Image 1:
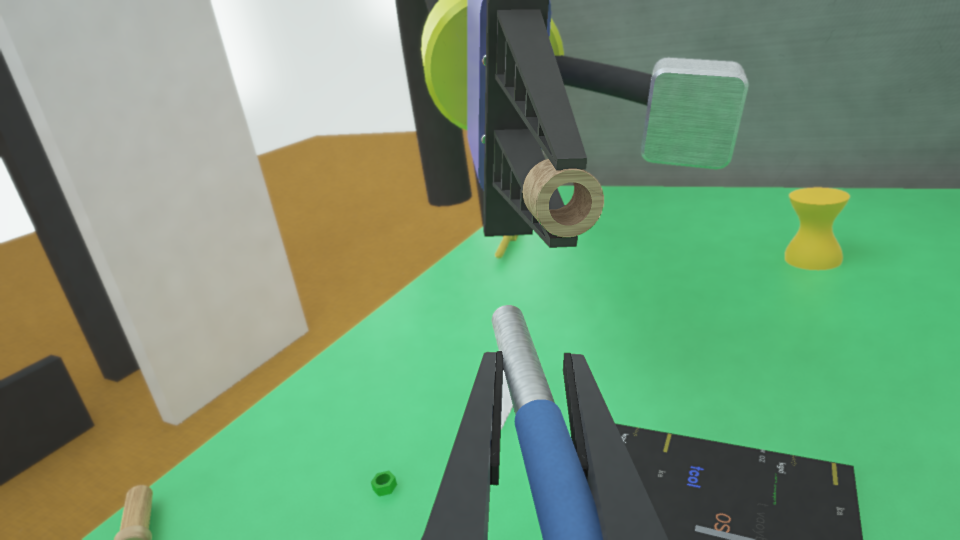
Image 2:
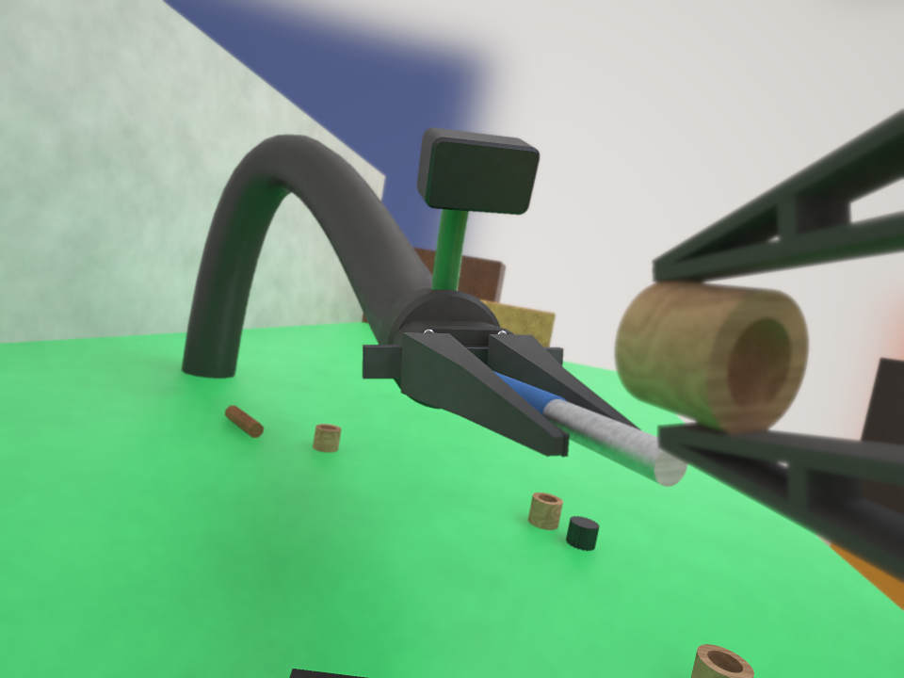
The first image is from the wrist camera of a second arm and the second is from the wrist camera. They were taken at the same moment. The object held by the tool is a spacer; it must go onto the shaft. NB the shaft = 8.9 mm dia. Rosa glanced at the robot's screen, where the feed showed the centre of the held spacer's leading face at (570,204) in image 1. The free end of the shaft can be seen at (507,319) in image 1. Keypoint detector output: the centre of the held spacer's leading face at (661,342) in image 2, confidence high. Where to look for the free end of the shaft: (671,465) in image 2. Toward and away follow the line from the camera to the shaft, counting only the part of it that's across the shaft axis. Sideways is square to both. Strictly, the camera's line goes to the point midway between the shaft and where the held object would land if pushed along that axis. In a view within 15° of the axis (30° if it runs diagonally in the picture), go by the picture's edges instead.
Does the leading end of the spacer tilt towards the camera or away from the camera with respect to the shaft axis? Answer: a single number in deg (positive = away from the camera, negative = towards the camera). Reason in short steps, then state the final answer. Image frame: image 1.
Leading end at (570,204)
10 mm back along its center line: (560,195)
If it were straight, that would be at (562,194)
The difference has a component of 0.7 px away from the camera
At about 3.12 px/mm, that's 0.7 / 3.12 = 0.2 mm
Its tail end leans asin(0.2 / 10) = 1° that way, so its leading end points towards the camera
=> -1
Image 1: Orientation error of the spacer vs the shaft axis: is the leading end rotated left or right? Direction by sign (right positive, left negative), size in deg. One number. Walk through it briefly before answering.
Leading end at (570,204)
10 mm back along its center line: (560,195)
If it were straight, that would be at (562,194)
The difference has a component of 2.1 px left
At about 3.38 px/mm, that's 2.1 / 3.38 = 0.6 mm
Its tail end leans asin(0.6 / 10) = 3° that way, so its leading end points right
=> 3
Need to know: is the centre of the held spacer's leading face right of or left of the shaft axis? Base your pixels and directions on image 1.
right
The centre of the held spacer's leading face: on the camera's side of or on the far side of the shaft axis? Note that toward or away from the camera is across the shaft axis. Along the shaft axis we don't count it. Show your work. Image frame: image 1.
Image 1: leading end at (570,204), shaft at (507,319)
Image 2: leading end at (661,342), shaft at (671,465)
Let g be the gap along the axis, d the offset away from image 1's camera, and s the offset to the right in image 1
s ≈ 30.0 mm
In image 1 it looks 25.8 mm out along the axis: 0.51 g - 0.85 d + 0.16 s = 25.8
In image 2 it looks -8.2 mm out along the axis: 0.75 g - 0.03 d - 0.66 s = -8.2
Solving: g = 14.8 mm, d = -15.8 mm
=> camera's side
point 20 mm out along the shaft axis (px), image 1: (497,287)
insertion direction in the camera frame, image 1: [0.12, 0.40, -0.91]
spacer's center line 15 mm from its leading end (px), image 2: (746,361)
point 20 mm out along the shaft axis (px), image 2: (758,504)
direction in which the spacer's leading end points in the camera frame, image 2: [-0.43, -0.17, 0.89]
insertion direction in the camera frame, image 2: [-0.39, -0.12, 0.91]
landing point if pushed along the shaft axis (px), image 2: (602,332)
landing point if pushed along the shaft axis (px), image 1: (584,221)
